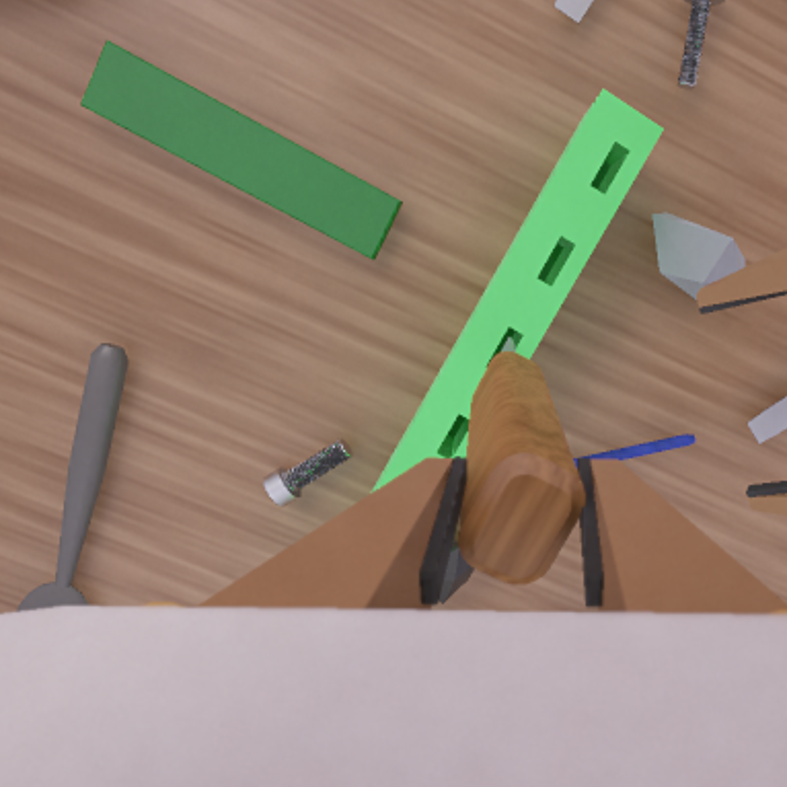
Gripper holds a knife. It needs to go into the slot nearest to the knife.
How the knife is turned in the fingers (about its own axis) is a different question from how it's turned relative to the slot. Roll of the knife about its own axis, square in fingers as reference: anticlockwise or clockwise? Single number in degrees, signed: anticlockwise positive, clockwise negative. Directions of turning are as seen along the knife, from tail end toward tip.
-28

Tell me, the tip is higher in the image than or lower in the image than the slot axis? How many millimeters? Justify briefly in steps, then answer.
Tip at [502, 350], slot at [504, 351]
Gap along the axis ≈ 0.7 mm
Pushed straight in, it lands at [502, 350]
Its miss has a component of 0.5 px toward the top of the picture
Scale that way ≈ 3.38 px/mm
Offset = 0.5 / 3.38 = 0.1 mm
Answer: 0.1 mm higher

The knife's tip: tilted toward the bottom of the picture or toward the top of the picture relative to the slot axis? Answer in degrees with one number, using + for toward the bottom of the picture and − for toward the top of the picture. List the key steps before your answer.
Tip at [502, 350]
50 mm back along its center line: [506, 388]
If it were straight, that would be at [510, 375]
The difference has a component of 13.2 px toward the bottom of the picture
At about 4.36 px/mm, that's 13.2 / 4.36 = 3.0 mm
Its tail end leans asin(3.0 / 50) = 3° that way, so its tip points toward the top of the picture
Answer: -3

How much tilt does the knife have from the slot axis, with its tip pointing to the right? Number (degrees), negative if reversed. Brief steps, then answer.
Tip at [502, 350]
50 mm back along its center line: [506, 388]
If it were straight, that would be at [510, 375]
The difference has a component of 3.6 px to the left
At about 4.41 px/mm, that's 3.6 / 4.41 = 0.8 mm
Its tail end leans asin(0.8 / 50) = 1° that way, so its tip points to the right
Answer: 1
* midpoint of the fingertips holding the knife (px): [522, 469]
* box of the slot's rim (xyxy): [485, 326, 523, 375]
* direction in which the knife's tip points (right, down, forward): [-0.06, -0.26, 0.96]
